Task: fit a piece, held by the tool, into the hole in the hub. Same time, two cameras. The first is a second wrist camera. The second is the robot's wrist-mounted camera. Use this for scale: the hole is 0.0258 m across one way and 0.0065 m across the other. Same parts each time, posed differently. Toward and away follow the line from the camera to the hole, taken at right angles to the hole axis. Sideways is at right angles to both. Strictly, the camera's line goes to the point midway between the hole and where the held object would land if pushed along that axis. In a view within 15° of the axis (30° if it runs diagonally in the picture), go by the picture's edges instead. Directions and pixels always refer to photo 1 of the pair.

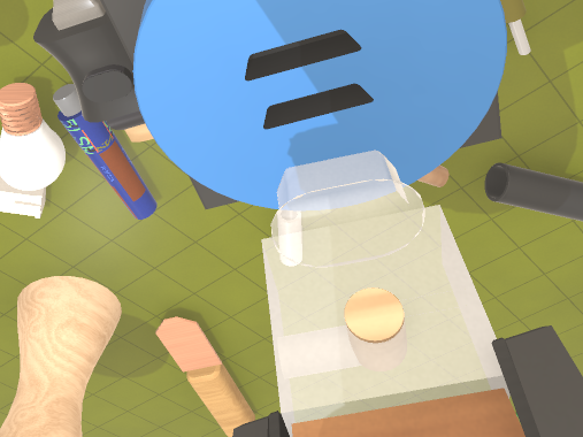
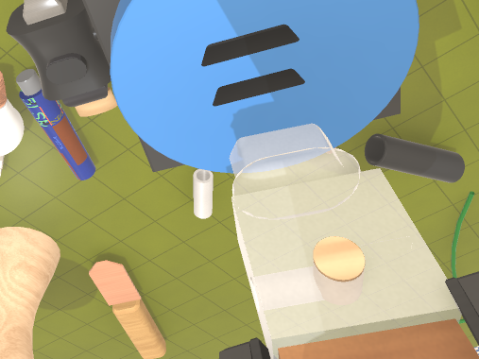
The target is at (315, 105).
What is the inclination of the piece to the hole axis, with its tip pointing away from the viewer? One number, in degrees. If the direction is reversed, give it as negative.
-2
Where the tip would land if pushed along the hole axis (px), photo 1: (323, 123)

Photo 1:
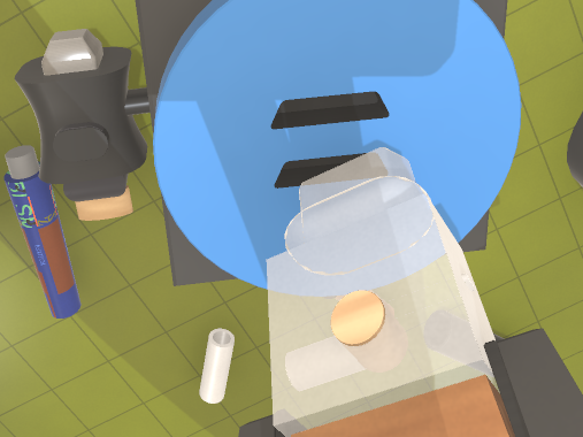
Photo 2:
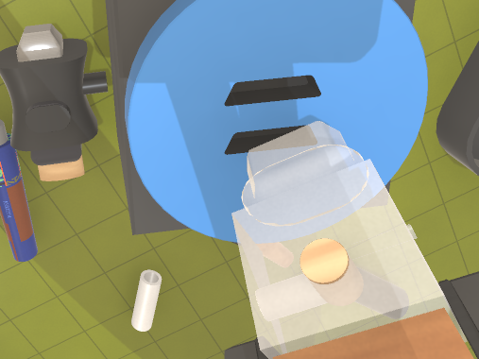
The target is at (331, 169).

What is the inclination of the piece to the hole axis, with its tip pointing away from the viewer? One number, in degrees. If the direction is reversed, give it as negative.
-10
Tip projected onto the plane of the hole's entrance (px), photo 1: (341, 162)

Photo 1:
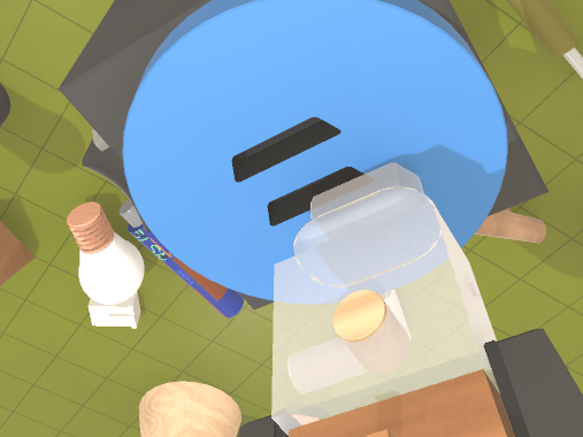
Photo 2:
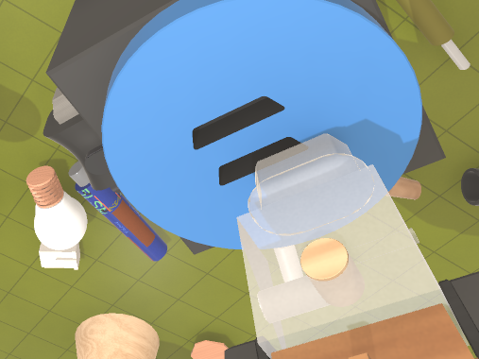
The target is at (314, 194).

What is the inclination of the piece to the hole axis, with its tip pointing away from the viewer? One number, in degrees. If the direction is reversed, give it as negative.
0
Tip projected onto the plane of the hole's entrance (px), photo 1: (358, 188)

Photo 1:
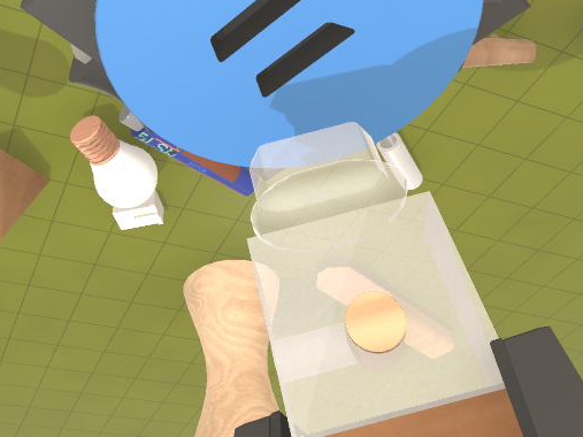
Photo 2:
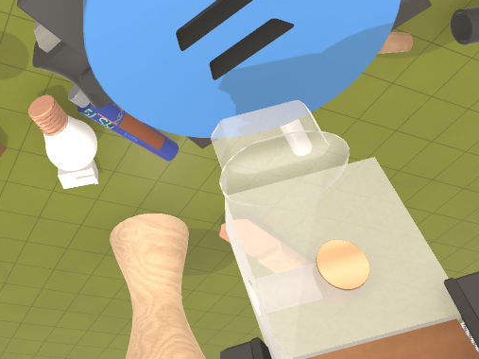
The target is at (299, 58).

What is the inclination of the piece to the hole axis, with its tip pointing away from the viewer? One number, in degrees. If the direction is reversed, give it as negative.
-10
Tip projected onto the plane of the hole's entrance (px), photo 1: (294, 81)

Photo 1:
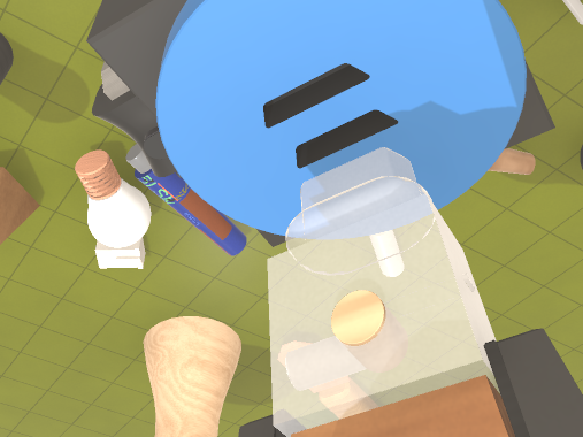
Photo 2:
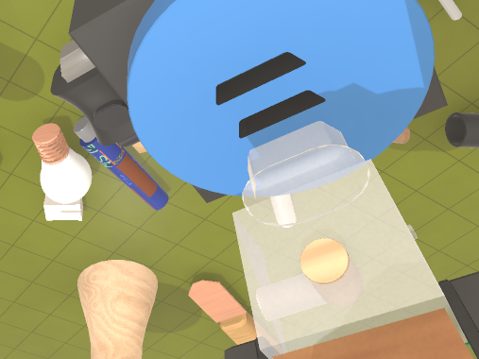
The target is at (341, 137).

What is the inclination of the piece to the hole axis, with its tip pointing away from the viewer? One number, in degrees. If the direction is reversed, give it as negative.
0
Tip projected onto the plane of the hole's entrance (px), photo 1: (340, 137)

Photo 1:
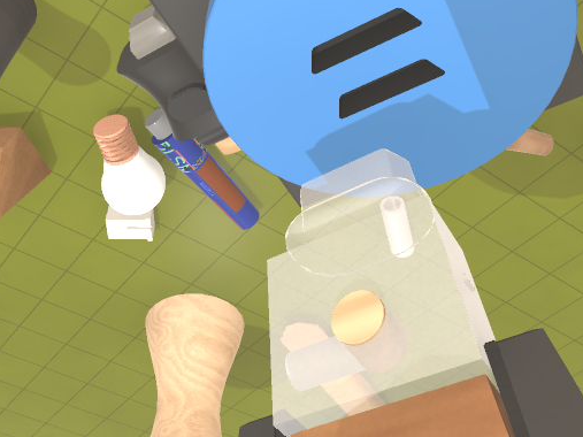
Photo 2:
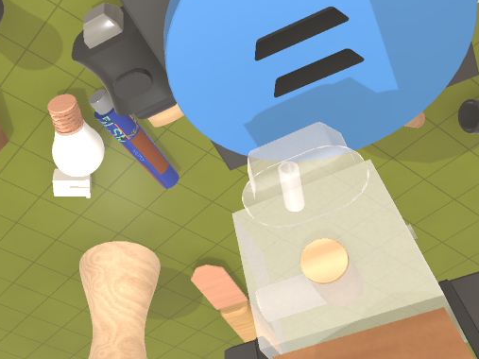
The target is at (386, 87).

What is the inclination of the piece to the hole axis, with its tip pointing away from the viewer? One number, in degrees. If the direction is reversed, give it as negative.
0
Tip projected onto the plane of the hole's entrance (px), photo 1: (337, 123)
